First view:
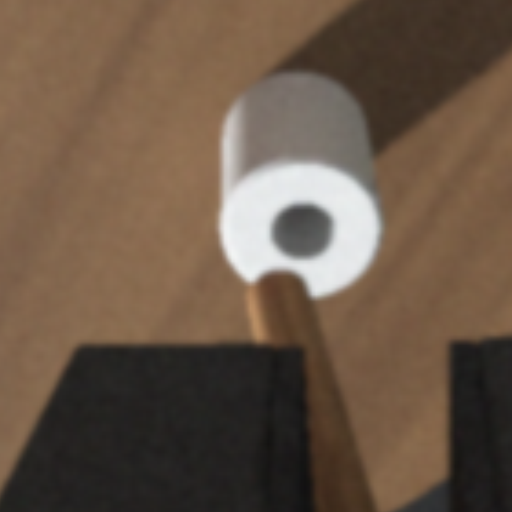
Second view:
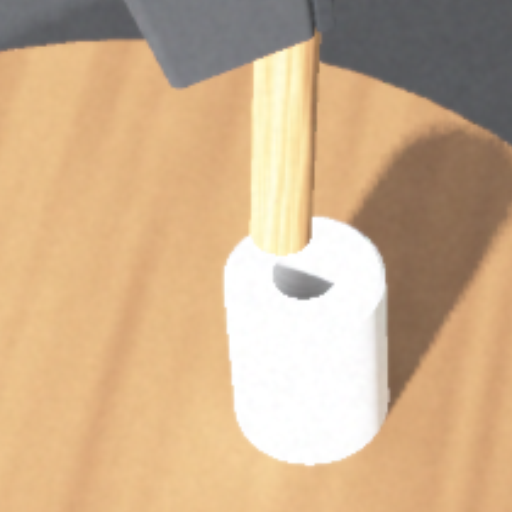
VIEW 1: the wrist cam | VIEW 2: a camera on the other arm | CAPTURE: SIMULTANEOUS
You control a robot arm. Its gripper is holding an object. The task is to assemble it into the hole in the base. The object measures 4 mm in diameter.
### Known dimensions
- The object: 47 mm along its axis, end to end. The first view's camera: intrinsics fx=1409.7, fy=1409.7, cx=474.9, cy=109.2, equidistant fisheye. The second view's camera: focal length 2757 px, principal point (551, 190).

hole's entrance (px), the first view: (303, 231)
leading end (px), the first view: (278, 296)
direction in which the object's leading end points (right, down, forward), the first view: [-0.24, -0.35, 0.90]
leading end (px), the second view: (281, 234)
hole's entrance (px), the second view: (304, 274)
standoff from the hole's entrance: 6 mm
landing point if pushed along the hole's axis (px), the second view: (285, 294)
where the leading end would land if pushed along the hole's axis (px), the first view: (276, 246)
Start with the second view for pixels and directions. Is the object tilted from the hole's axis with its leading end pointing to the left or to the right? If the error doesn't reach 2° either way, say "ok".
left
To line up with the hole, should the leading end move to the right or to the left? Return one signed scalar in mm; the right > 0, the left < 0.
1
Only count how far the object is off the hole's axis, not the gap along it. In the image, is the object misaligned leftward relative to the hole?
Yes
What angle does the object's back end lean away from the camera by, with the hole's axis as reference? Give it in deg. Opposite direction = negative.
5.3
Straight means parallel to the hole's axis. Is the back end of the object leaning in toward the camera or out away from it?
away
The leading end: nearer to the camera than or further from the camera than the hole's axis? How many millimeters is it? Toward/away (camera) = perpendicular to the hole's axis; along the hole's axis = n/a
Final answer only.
2 mm nearer
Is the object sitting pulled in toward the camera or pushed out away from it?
Pulled in toward the camera, 2 mm.
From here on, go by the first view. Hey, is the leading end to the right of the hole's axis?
no
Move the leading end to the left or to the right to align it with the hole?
right
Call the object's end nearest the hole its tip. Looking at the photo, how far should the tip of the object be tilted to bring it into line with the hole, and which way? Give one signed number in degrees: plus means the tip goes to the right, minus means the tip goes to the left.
5.6°
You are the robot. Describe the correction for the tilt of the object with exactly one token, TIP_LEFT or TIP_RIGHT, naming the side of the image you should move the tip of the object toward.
TIP_RIGHT
